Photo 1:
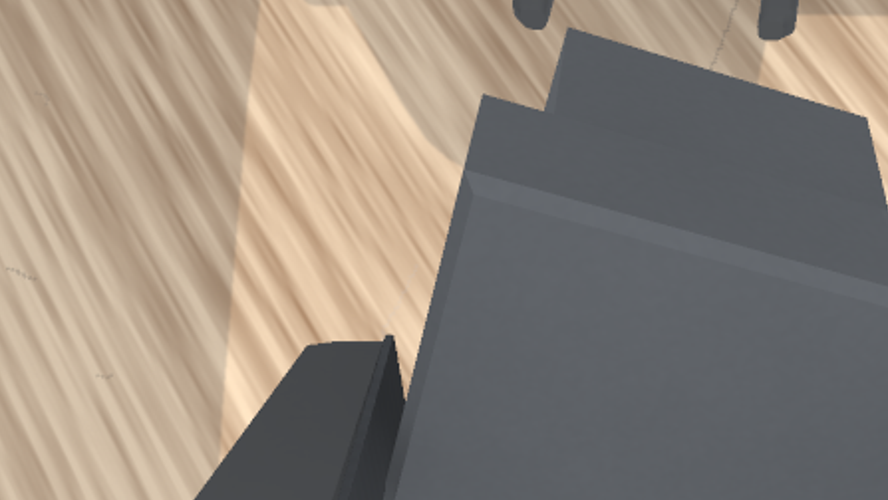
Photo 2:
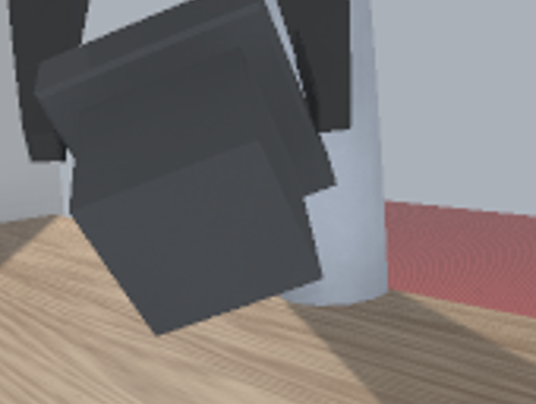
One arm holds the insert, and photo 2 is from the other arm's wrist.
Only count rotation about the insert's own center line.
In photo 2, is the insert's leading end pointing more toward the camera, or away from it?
toward
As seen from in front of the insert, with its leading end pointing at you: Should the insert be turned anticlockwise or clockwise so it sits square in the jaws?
clockwise
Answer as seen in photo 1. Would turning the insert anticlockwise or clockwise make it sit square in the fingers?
anticlockwise
